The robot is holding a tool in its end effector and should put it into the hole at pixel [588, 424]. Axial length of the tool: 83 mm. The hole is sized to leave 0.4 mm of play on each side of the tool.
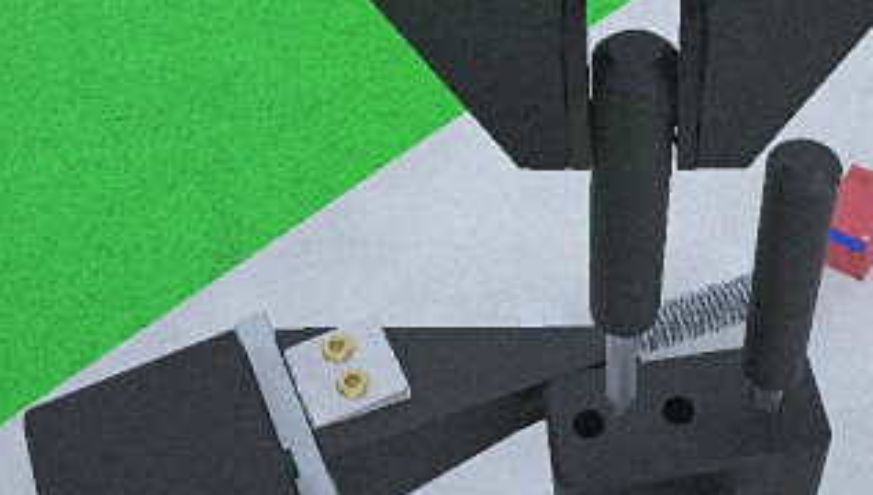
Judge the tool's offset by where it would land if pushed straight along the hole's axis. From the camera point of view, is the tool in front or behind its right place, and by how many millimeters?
In front, 1.8 mm
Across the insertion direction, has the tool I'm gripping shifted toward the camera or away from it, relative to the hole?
It has shifted toward the camera.
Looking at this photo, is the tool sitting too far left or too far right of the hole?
It's sitting too far right.
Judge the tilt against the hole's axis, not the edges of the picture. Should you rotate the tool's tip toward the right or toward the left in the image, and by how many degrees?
Toward the right, 2°
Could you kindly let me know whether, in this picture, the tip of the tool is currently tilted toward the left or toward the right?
The tip is tilted toward the left.
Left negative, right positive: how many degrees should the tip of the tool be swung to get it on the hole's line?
2°
